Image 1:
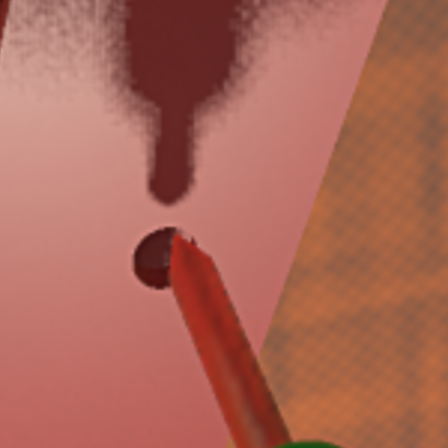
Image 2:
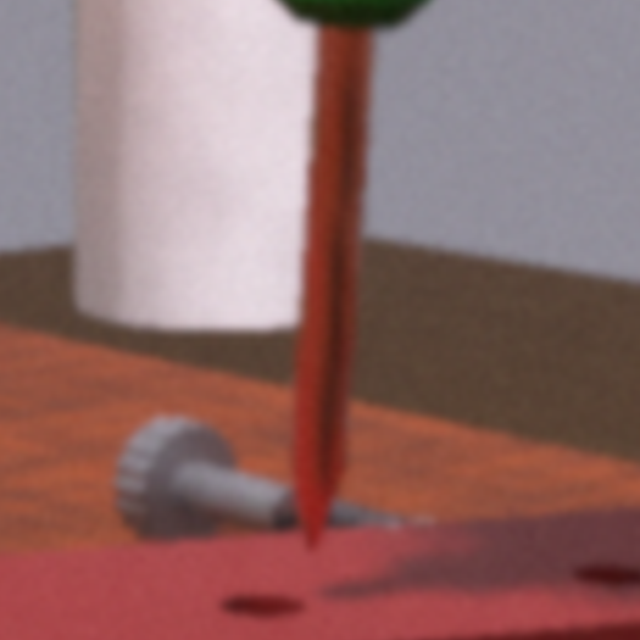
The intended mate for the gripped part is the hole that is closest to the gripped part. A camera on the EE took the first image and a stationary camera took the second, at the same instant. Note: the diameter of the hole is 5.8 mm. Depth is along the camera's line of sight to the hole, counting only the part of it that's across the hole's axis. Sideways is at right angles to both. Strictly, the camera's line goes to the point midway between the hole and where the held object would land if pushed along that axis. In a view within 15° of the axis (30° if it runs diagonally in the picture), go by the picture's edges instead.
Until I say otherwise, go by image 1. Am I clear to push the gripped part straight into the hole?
No. Swing the gripped part's rear end 4.1° left, pivoting on its tip. Shift the gripped part 1 mm left and 4 mm away from the camera. Then push it straight in.
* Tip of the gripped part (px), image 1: [176, 237]
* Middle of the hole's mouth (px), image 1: [165, 258]
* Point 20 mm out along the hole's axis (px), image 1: [198, 386]
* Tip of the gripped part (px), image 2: [312, 549]
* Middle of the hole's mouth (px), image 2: [262, 605]
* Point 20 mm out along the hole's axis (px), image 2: [269, 315]
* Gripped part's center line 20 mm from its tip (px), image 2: [330, 264]
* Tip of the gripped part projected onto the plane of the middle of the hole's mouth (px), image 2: [310, 598]
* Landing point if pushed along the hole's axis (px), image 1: [170, 216]
